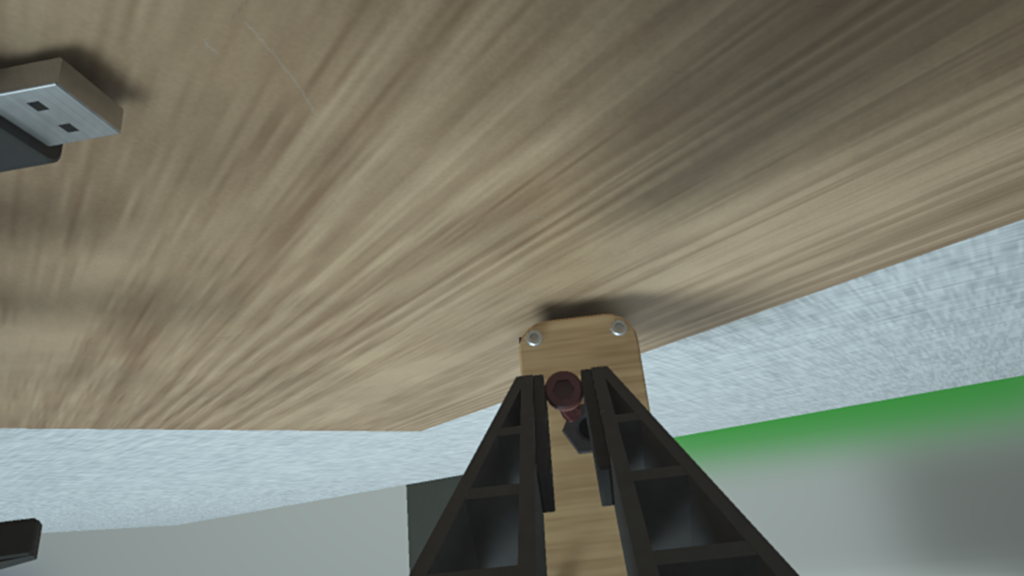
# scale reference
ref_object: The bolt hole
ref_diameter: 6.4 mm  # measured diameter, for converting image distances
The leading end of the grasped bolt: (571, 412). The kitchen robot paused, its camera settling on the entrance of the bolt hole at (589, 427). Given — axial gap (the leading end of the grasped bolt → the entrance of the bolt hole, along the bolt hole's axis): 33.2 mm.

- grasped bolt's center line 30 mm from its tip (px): (564, 393)
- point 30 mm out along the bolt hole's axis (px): (591, 410)
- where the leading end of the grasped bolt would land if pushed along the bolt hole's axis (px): (572, 430)
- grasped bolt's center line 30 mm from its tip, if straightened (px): (569, 388)
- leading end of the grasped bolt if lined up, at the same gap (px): (591, 408)
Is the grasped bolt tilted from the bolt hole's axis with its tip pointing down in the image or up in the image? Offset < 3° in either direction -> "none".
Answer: none
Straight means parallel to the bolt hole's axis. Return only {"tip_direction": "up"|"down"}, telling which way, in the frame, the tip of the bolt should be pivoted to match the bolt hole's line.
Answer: {"tip_direction": "down"}
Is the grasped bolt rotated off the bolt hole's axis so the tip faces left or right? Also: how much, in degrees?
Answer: right, 2°
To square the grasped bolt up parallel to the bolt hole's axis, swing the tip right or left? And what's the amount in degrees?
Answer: left, 2°
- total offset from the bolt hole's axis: 5.0 mm
